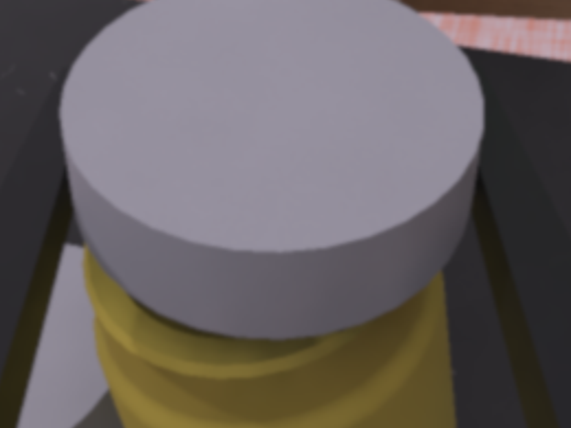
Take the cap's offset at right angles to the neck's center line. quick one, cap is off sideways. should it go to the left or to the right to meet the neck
to the left

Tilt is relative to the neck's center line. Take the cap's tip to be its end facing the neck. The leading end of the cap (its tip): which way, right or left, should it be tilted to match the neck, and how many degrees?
Right, 9°

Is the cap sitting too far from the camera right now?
No

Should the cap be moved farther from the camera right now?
Yes

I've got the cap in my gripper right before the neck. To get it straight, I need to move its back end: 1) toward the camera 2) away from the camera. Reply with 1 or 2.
2

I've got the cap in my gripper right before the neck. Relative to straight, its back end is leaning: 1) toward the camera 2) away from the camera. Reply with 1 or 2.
1
